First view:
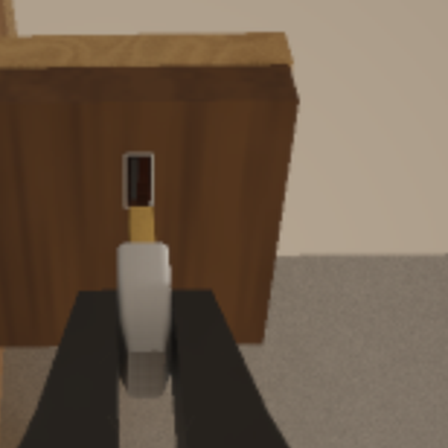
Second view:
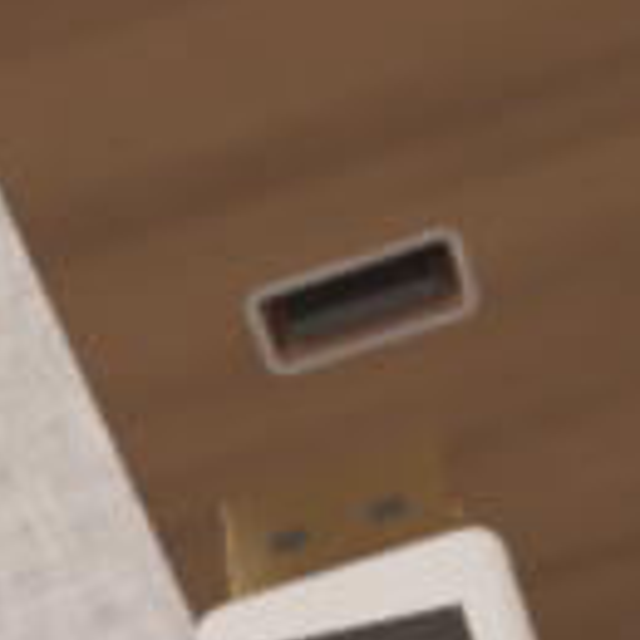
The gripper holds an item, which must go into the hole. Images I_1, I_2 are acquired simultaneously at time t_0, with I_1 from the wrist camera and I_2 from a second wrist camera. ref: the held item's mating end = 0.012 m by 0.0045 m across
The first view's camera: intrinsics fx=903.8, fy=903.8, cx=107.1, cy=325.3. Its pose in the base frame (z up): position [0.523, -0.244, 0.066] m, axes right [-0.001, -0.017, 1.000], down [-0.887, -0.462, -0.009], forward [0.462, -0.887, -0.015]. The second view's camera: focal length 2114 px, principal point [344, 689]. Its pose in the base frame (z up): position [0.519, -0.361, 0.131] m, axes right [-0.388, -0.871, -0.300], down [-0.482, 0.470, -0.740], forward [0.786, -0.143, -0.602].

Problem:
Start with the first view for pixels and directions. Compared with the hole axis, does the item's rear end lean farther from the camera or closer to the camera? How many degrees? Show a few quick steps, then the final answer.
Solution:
If it were straight, the item would be seen about 39° from end-on
It's seen about 39° from end-on
Its rear end leans 39 - 39 = 0°
Final answer: 0 degrees
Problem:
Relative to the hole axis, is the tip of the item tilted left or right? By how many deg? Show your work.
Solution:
Tip at [141, 232]
30 mm back along its center line: [145, 351]
If it were straight, that would be at [145, 351]
The difference has a component of 0.0 px right
At about 6.35 px/mm, that's 0.0 / 6.35 = 0.0 mm
Its rear end leans asin(0.0 / 30) = 0° that way
Final answer: 0 degrees
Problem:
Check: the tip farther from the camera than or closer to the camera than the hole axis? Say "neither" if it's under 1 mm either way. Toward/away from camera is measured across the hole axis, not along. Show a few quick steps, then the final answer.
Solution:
The first view: tip at [141, 232], hole at [138, 181]
The second view: tip at [340, 500], hole at [362, 302]
Let g be the gap along the axis, d the offset away from the first view's camera, and s the offset to the right in the first view
s ≈ 0.1 mm
In the first view it looks 9.1 mm out along the axis: 0.58 g + 0.81 d = 9.1
In the second view it looks -3.6 mm across the axis (right is positive): 0.99 d - 0.13 s = -3.6
Solving: g = 20.7 mm, d = -3.6 mm
Final answer: Closer
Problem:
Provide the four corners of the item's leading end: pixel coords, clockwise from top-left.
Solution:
[128, 205], [154, 205], [152, 257], [128, 257]
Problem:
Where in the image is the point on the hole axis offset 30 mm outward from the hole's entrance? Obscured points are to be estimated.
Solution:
[142, 281]
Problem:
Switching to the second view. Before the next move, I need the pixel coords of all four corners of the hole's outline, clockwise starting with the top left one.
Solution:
[254, 301], [447, 235], [469, 304], [279, 367]
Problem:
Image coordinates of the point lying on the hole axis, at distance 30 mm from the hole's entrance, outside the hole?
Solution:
[426, 576]
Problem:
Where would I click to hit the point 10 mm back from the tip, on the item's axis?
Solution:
[360, 606]
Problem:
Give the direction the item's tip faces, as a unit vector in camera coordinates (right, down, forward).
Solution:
[-0.10, -0.60, 0.79]
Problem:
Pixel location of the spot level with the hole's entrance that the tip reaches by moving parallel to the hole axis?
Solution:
[306, 321]
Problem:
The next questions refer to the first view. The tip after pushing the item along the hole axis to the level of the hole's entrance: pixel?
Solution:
[138, 166]
